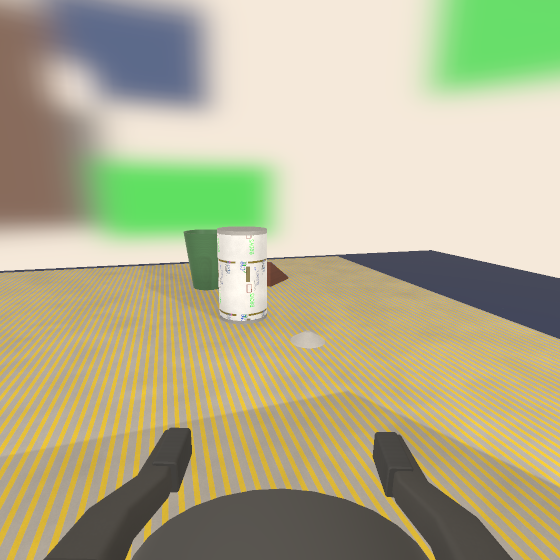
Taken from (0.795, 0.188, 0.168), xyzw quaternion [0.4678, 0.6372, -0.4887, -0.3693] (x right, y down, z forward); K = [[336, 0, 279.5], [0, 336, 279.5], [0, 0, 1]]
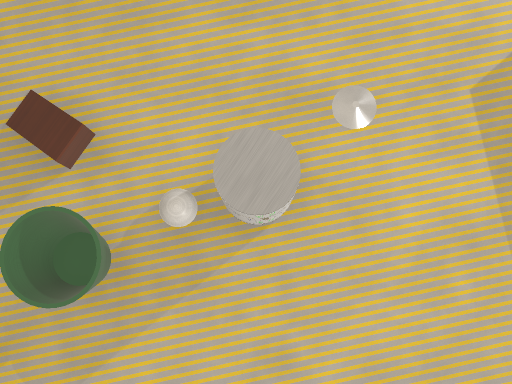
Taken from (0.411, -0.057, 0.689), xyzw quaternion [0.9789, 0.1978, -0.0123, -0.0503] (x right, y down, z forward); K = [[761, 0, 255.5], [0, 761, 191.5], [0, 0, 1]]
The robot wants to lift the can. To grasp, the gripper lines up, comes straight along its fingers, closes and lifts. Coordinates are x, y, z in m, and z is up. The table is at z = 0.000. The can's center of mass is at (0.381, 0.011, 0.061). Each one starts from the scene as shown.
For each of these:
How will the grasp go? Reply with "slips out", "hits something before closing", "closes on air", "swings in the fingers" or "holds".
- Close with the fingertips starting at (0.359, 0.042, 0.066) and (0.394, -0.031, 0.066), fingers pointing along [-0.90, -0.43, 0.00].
holds
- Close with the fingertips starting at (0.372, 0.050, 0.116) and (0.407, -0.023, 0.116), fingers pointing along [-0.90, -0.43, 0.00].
holds
